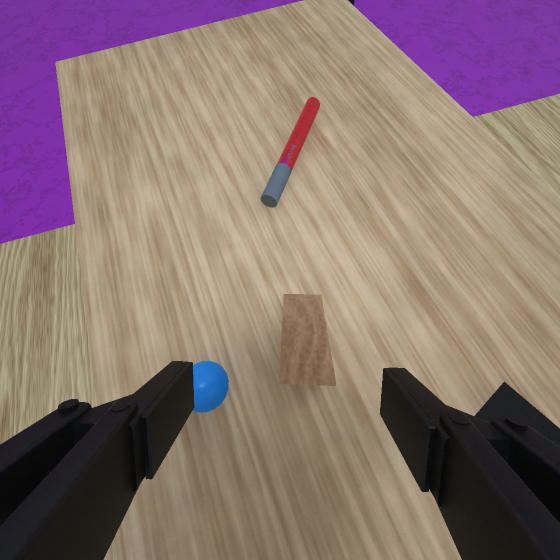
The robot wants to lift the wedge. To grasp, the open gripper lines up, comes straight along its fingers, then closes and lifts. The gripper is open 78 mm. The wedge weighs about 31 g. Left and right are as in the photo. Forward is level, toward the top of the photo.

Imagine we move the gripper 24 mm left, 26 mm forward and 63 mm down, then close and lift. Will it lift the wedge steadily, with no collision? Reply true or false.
false

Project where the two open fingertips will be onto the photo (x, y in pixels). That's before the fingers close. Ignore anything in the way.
[195, 343] and [308, 346]
